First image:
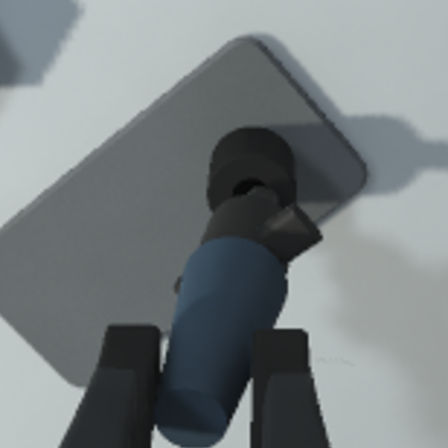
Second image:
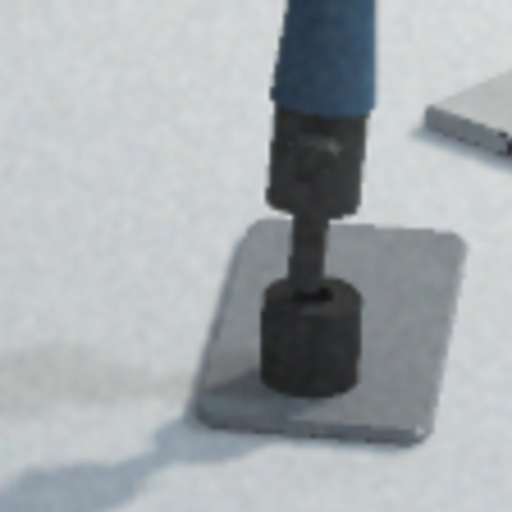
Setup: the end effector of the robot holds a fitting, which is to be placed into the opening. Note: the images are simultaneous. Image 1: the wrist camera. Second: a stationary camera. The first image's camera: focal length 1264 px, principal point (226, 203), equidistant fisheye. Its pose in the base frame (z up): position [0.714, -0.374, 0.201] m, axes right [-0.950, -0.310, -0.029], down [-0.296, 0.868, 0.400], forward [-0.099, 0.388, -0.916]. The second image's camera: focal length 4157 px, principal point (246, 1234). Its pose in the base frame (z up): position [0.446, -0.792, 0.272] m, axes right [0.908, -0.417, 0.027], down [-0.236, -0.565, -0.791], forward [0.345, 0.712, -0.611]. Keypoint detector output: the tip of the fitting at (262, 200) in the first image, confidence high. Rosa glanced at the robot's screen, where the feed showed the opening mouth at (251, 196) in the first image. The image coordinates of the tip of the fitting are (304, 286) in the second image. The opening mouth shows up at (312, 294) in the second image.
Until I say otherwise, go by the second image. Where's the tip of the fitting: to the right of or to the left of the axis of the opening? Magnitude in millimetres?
left, 1 mm
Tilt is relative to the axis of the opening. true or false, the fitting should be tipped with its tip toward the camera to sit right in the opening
false
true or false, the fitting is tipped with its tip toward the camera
true
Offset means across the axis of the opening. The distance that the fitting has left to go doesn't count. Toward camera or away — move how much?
1 mm away from the camera.
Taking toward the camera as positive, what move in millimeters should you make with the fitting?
-1 mm
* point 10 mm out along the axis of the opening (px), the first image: (250, 221)
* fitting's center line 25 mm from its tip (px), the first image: (236, 279)
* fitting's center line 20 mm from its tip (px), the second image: (318, 146)
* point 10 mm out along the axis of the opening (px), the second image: (315, 228)
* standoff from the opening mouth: 2 mm
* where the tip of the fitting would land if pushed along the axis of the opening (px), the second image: (303, 298)
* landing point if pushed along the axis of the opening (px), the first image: (262, 196)
